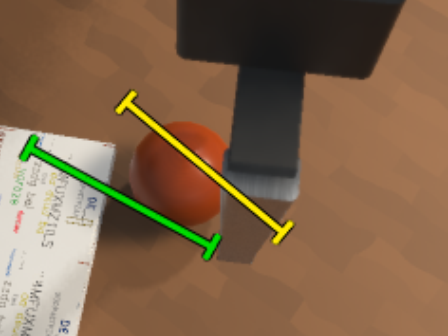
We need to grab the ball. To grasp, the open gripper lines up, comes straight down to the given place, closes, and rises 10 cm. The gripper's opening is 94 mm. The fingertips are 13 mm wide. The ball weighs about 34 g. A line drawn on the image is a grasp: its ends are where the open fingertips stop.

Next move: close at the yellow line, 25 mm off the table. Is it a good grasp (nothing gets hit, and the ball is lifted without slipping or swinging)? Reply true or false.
true
